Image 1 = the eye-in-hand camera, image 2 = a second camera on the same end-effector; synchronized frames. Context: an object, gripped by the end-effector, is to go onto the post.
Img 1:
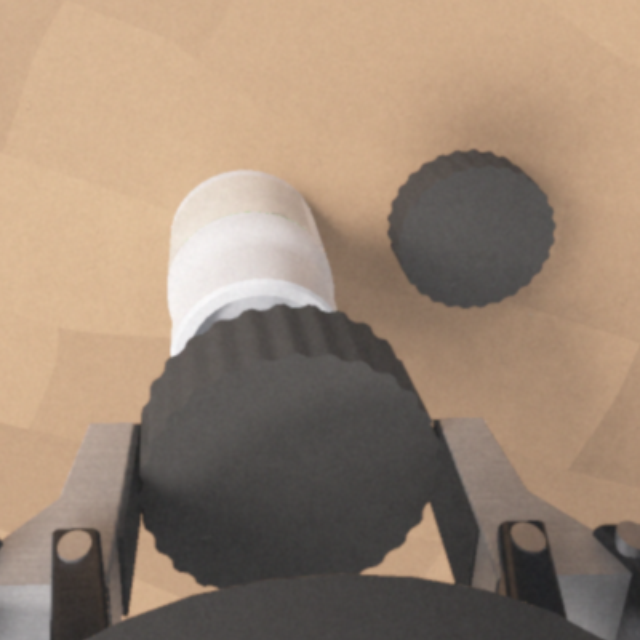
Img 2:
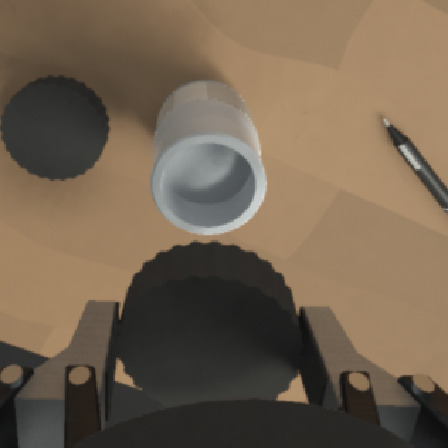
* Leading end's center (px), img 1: (279, 423)
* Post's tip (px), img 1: (259, 357)
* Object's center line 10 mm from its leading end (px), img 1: (288, 465)
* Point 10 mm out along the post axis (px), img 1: (263, 385)
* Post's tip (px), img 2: (208, 186)
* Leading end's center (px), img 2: (209, 311)
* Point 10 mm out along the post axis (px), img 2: (208, 200)
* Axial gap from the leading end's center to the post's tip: 42.8 mm
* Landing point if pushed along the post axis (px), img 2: (205, 227)
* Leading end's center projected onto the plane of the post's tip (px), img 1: (259, 294)
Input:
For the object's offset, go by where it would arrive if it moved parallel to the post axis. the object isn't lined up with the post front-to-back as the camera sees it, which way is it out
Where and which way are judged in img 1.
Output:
forward, toward the camera
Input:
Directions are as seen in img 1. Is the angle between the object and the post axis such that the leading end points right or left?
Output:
Left
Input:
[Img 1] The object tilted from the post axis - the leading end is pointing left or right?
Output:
Left
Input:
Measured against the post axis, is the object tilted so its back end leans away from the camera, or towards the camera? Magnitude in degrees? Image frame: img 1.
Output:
0 degrees
